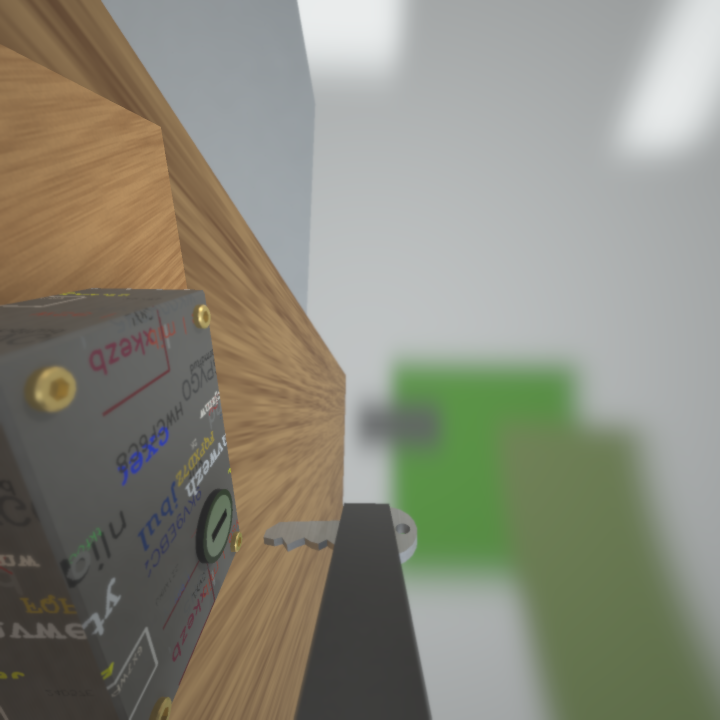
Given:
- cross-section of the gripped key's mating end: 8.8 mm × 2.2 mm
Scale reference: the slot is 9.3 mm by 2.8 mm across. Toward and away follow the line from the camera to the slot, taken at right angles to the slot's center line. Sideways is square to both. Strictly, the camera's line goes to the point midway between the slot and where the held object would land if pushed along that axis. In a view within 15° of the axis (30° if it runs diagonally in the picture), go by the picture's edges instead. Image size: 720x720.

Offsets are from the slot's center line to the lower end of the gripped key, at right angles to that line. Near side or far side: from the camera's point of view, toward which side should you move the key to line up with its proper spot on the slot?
Near side

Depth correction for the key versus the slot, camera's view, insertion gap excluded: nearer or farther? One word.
nearer

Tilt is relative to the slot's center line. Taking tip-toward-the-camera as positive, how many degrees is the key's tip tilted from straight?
-2 degrees

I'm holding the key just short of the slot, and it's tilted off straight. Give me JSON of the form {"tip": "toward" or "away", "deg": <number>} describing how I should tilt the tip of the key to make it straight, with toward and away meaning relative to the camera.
{"tip": "toward", "deg": 2}

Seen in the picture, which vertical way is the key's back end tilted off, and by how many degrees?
Up, 2°

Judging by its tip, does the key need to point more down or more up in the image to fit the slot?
up

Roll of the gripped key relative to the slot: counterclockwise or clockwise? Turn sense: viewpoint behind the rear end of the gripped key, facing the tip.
clockwise

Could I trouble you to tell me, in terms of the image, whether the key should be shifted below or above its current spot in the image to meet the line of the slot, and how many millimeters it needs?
Above, 3 mm

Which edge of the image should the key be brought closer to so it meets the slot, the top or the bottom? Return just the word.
top

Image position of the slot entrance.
(219, 524)

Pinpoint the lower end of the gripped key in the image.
(265, 536)

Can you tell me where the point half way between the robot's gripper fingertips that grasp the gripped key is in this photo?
(366, 519)

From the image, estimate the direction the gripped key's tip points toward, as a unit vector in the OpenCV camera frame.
[-1.00, 0.03, 0.02]

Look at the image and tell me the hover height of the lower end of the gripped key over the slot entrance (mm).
11 mm

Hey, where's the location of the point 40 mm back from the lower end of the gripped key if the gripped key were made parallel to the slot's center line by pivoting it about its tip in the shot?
(412, 539)

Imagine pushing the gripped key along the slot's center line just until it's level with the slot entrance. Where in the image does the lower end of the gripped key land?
(223, 536)
